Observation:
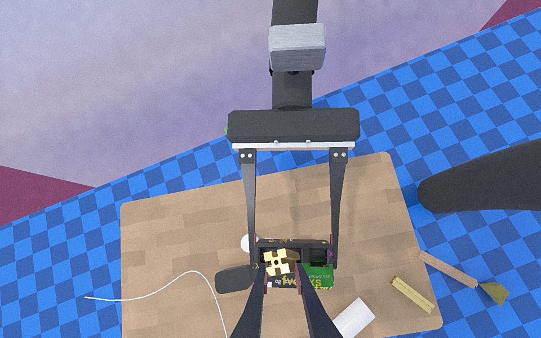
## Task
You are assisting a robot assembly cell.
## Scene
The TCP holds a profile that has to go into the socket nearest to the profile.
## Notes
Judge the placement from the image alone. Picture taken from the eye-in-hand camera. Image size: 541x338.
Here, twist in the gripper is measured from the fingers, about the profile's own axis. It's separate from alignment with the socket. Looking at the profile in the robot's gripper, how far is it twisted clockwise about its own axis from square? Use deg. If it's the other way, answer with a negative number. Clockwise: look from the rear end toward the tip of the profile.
-11
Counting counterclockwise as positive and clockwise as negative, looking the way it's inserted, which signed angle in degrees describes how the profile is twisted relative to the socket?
14°
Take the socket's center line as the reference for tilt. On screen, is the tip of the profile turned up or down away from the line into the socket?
down
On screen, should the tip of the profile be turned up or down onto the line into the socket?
up
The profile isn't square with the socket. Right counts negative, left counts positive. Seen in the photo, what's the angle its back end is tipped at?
9°
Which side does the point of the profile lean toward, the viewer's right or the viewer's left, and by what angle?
The viewer's right, 9°
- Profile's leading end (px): (292,263)
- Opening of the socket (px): (293,258)
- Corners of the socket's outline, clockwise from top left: (284,249), (301,249), (301,266), (284,266)
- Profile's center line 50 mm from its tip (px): (281,262)
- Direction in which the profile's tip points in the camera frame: [0.24, 0.35, 0.91]
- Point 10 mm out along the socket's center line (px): (293,260)
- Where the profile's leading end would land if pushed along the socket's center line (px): (292,258)
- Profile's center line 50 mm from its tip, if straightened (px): (292,282)
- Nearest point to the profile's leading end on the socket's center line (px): (293,263)
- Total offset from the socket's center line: 0.2 mm
